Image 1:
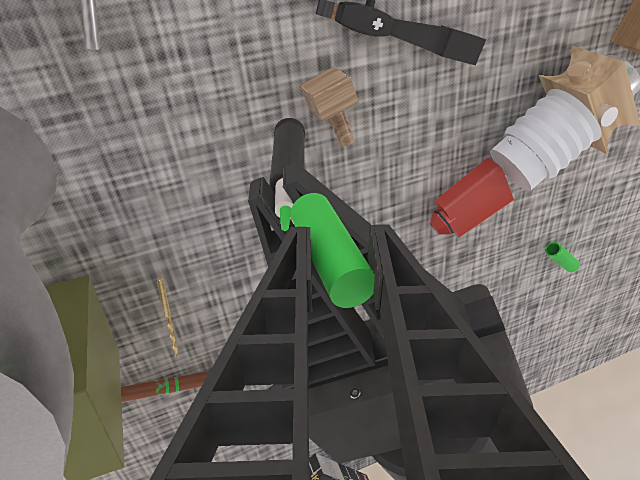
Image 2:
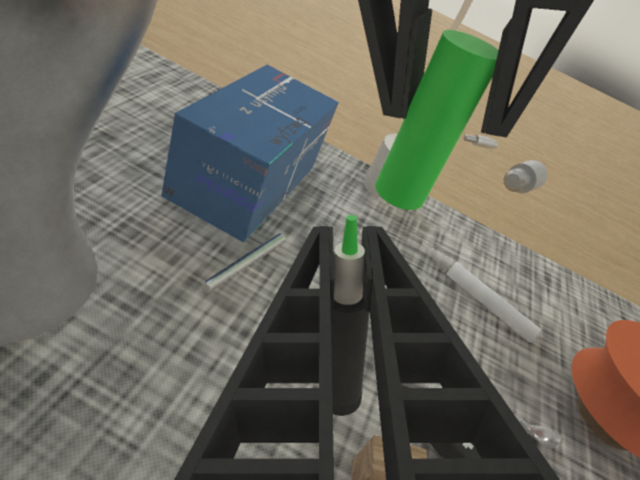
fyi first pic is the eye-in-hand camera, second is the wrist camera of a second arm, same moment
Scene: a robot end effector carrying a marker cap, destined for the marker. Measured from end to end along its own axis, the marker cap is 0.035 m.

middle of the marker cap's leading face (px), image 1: (310, 210)
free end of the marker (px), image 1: (284, 227)
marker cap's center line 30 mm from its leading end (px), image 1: (346, 275)
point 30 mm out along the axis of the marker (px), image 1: (281, 298)
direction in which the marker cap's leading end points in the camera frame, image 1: [-0.31, -0.56, 0.77]
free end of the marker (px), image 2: (351, 217)
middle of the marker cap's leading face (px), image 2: (399, 193)
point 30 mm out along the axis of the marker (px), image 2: (359, 83)
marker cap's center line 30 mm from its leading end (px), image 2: (460, 69)
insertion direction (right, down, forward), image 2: [-0.02, 0.82, 0.58]
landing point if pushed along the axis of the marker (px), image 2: (397, 207)
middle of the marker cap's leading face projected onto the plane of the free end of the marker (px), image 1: (309, 203)

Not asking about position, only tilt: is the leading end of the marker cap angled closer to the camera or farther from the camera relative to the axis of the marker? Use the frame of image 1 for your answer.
farther

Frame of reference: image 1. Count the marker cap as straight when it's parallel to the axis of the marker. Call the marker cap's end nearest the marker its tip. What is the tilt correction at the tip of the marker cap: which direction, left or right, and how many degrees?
Right, 16°

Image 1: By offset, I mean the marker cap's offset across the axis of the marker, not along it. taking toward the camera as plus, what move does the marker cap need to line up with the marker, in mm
-9.2 mm

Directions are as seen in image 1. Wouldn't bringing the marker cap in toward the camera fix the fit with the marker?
No

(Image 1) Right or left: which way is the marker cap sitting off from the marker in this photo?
right

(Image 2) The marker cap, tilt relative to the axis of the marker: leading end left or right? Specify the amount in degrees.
left, 16°

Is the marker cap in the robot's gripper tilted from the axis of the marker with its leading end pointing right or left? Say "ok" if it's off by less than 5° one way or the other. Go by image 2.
left
